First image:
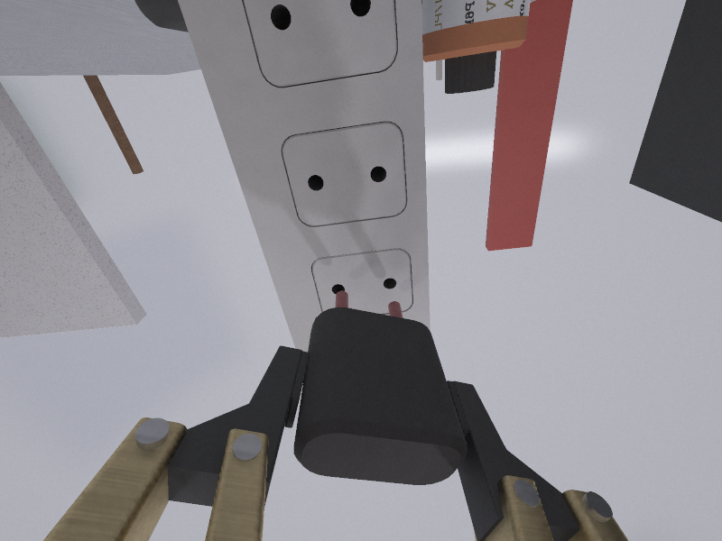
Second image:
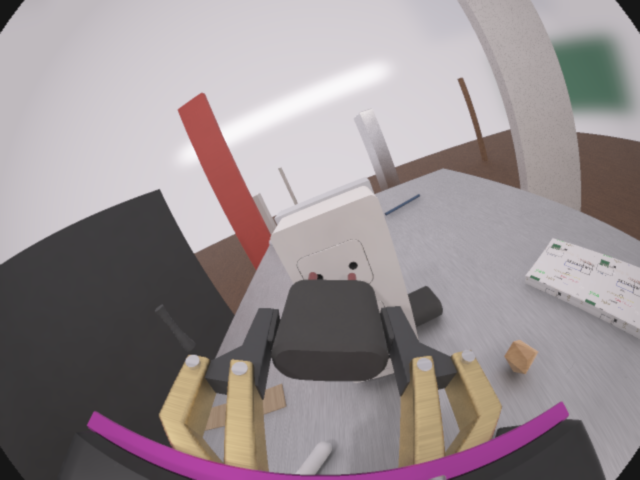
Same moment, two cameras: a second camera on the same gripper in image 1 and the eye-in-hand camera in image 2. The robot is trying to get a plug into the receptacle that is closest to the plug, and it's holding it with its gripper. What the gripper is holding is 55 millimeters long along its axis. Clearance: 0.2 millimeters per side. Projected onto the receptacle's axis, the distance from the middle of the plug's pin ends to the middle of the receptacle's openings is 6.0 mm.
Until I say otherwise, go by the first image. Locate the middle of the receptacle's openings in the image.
[364, 286]

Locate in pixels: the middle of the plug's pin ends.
[368, 300]

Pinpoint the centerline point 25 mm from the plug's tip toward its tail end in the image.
[373, 353]

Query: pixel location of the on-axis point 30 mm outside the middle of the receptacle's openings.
[365, 346]

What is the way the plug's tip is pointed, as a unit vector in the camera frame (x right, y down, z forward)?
[-0.03, -0.52, 0.85]

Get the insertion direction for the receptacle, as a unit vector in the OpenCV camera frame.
[-0.01, -0.53, 0.85]

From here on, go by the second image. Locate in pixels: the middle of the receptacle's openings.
[335, 271]

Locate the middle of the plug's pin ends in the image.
[332, 275]

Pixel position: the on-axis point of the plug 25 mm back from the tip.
[331, 307]

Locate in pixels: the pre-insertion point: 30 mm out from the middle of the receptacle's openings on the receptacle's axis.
[337, 308]

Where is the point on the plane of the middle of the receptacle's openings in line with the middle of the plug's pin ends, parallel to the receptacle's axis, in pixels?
[332, 269]

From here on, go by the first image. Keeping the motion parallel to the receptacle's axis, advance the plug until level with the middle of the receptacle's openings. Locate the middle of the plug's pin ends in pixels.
[367, 290]

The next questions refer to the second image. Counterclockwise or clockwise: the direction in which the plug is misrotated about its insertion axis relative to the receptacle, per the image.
clockwise

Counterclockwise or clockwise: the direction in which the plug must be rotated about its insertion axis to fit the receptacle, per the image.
counterclockwise

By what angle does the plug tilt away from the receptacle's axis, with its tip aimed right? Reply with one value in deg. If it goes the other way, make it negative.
1

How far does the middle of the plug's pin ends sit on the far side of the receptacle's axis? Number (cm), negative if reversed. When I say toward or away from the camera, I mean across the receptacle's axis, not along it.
-0.14

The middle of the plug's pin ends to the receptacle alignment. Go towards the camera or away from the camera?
Away

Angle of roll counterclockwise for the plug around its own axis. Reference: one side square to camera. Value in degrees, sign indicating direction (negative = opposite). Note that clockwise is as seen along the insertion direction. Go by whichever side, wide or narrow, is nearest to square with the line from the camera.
0

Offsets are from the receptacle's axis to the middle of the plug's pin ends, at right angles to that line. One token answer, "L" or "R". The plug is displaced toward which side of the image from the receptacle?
L

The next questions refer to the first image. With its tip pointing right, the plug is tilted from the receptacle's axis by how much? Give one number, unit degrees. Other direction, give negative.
-1

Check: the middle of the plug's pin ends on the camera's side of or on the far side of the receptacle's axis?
Far side

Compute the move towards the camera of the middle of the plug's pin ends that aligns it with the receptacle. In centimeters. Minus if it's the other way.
0.18
